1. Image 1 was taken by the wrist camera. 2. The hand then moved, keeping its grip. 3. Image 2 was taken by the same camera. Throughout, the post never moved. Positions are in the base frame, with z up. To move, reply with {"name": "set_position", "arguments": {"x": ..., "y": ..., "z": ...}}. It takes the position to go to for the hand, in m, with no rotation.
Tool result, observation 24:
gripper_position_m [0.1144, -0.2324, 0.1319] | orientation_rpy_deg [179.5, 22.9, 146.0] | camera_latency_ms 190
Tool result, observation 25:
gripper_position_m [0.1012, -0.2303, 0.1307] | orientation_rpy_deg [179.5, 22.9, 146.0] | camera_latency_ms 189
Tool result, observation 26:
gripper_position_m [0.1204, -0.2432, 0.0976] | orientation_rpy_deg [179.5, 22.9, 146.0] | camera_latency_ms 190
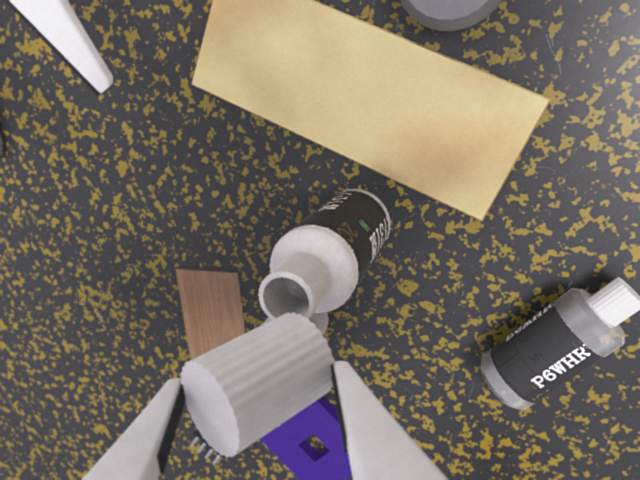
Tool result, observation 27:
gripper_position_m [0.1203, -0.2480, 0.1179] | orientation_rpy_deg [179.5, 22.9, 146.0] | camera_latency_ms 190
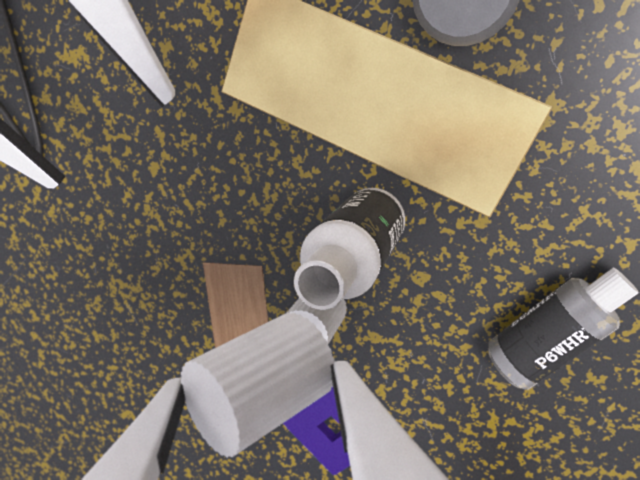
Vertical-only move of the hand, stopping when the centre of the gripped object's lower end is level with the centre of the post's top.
{"name": "set_position", "arguments": {"x": 0.1203, "y": -0.2480, "z": 0.0891}}

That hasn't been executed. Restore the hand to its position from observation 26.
{"name": "set_position", "arguments": {"x": 0.1204, "y": -0.2432, "z": 0.0976}}

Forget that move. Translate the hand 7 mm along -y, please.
{"name": "set_position", "arguments": {"x": 0.1203, "y": -0.2550, "z": 0.1179}}
